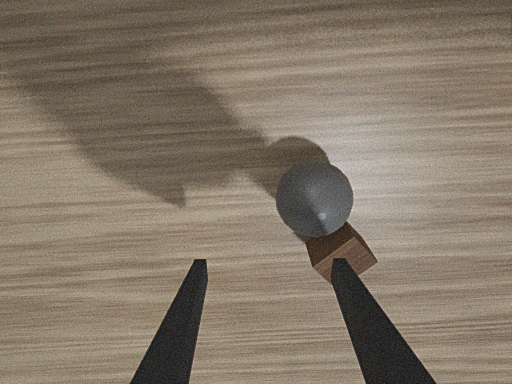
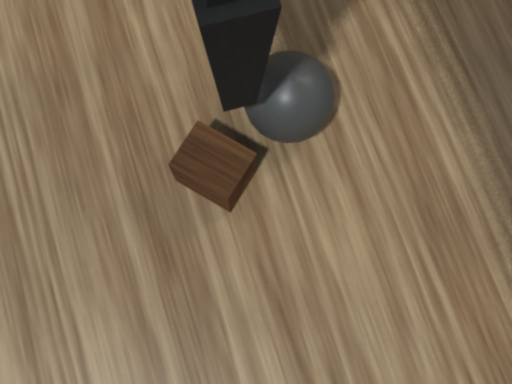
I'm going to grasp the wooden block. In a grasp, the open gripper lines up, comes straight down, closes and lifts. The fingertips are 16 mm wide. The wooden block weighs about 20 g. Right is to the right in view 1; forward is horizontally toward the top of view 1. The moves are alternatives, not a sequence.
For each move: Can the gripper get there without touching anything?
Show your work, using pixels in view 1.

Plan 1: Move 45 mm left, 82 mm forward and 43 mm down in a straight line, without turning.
Path of the gripper's tip: (269, 268) to (194, 116)
Height above the table: 58 mm to 16 mm
After 22 mm, a finger hits the ball at (320, 224).
Answer: No.

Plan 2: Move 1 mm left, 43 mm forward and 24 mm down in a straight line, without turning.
Path of the gripper's tip: (269, 268) to (266, 185)
Height above the table: 58 mm to 35 mm
After 21 mm, a finger hits the ball at (330, 223).
Answer: No.

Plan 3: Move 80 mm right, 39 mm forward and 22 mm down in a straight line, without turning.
Path of the gripper's tip: (269, 268) to (399, 192)
Height above the table: 58 mm to 36 mm
After 59 mm, a finger hits the ball at (293, 211).
Answer: No.
